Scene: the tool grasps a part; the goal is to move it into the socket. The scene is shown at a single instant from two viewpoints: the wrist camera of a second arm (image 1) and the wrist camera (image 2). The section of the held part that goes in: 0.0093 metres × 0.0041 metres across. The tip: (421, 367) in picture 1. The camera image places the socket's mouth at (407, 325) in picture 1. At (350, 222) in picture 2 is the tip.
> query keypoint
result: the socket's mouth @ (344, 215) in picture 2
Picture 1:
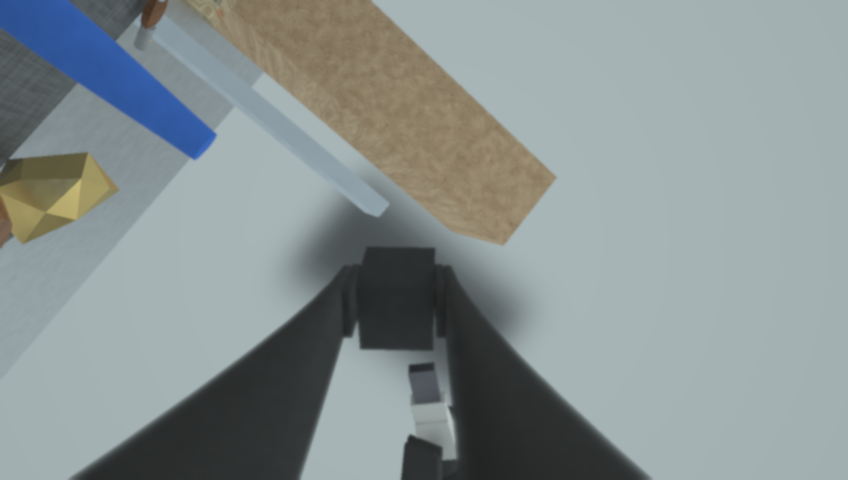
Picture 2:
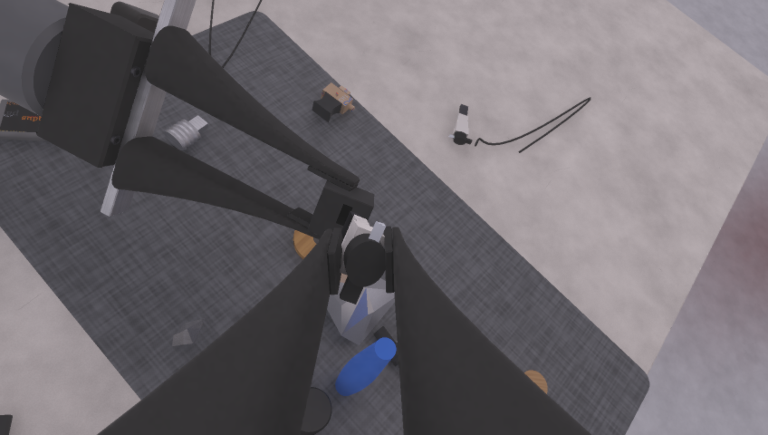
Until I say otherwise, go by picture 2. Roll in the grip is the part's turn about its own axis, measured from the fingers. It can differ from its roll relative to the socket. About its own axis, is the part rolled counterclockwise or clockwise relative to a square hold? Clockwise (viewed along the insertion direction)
clockwise
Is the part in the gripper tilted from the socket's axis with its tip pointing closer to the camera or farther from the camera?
farther
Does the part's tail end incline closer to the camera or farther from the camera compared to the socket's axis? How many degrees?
closer, 6.7°
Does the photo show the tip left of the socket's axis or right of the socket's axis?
right
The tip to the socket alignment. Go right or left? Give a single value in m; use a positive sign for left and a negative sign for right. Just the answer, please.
0.0031
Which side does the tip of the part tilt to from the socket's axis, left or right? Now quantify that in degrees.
left, 7.1°
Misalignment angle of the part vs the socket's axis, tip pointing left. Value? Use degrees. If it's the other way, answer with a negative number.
7.1
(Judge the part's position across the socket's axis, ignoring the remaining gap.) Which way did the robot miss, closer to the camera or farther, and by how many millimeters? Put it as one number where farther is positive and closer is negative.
-3.6 mm
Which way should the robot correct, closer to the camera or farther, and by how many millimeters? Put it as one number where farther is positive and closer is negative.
+3.6 mm
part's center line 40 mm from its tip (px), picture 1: (436, 440)
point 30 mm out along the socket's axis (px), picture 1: (409, 395)
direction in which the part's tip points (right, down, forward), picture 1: [-0.14, -0.83, -0.54]
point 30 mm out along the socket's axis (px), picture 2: (338, 238)
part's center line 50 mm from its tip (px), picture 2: (365, 260)
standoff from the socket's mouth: 0.0194 m
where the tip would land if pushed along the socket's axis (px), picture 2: (352, 209)
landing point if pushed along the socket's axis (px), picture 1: (420, 320)
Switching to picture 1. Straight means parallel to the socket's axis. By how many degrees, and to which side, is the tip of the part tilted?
8.2° to the left
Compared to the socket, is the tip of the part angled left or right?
Left.
